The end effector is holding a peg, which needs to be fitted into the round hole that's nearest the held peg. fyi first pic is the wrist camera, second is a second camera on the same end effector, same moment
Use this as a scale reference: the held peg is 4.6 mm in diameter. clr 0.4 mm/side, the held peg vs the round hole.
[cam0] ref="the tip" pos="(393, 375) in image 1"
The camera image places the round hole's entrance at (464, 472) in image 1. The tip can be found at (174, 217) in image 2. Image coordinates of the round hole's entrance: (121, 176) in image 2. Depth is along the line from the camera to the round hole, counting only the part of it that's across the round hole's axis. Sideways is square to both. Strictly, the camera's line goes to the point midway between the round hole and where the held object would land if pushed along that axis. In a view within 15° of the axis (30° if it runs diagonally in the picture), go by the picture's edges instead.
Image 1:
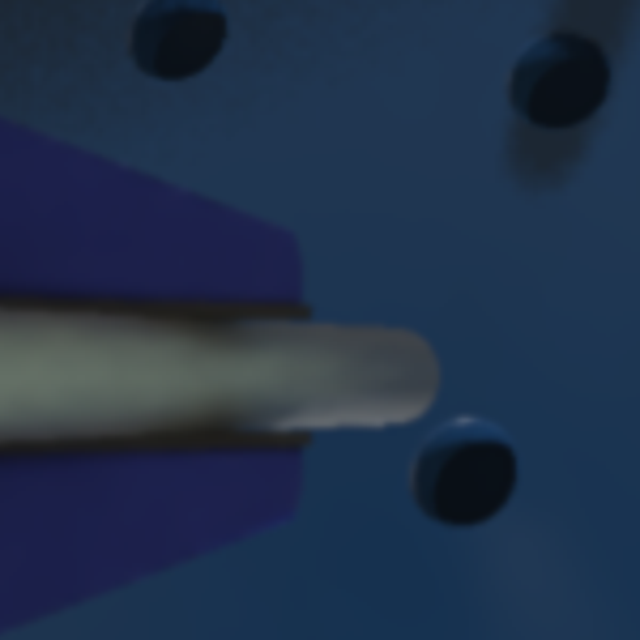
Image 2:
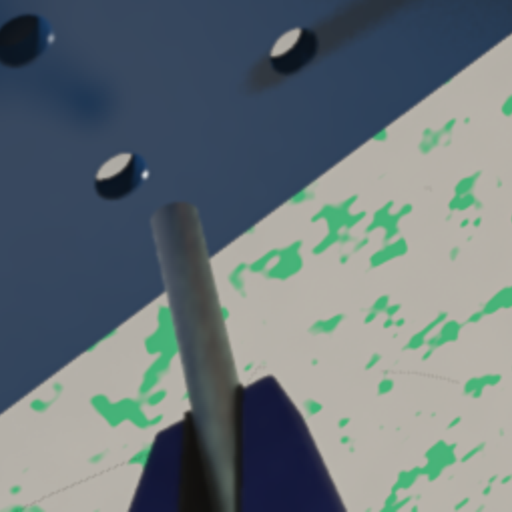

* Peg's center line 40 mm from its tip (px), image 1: (25, 375)
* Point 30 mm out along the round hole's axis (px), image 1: (263, 279)
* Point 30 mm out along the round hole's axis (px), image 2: (260, 376)
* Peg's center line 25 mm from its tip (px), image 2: (226, 445)
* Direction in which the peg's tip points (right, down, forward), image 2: [-0.25, -0.63, 0.73]
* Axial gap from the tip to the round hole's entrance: 0.99 cm
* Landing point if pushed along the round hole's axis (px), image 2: (132, 159)
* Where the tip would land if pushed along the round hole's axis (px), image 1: (452, 433)
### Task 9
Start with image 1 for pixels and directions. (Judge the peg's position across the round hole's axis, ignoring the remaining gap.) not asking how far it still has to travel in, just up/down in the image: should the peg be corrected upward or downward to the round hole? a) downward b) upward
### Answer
a
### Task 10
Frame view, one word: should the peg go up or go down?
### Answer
down
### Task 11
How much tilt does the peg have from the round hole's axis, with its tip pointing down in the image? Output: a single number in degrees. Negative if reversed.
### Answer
-17.5
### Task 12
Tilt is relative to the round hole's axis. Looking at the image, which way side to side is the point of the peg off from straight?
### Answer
Right
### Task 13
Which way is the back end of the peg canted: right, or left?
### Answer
It's canted left.
